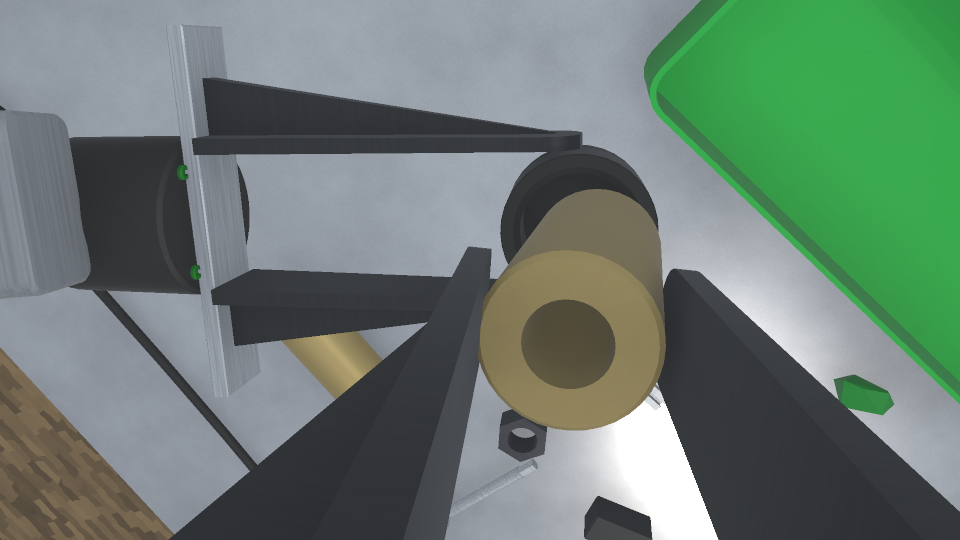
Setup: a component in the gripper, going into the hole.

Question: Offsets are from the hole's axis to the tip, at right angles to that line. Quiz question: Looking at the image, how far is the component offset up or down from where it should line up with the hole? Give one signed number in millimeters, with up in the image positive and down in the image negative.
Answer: +0.6 mm
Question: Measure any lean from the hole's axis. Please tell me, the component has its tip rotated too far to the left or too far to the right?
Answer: Too far to the right.
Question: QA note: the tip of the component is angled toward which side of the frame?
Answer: Right
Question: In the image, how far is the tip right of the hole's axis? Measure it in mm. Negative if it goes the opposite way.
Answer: 4.4
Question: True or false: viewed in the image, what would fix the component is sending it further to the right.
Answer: False
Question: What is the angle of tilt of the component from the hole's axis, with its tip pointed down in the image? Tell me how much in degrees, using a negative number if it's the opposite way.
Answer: 1
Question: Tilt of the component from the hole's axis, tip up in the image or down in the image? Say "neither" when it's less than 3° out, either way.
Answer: neither
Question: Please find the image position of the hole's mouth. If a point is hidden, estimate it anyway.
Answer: [578, 232]
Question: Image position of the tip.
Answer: [596, 251]
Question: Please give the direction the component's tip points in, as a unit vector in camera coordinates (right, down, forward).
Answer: [0.21, -0.24, 0.95]
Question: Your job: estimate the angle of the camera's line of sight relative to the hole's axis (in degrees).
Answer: 12
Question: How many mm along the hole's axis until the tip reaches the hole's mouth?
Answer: Unclear from nearly end-on: about 8 to 32 mm. A look from the side would help.
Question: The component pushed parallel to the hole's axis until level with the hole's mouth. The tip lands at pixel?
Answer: [594, 231]
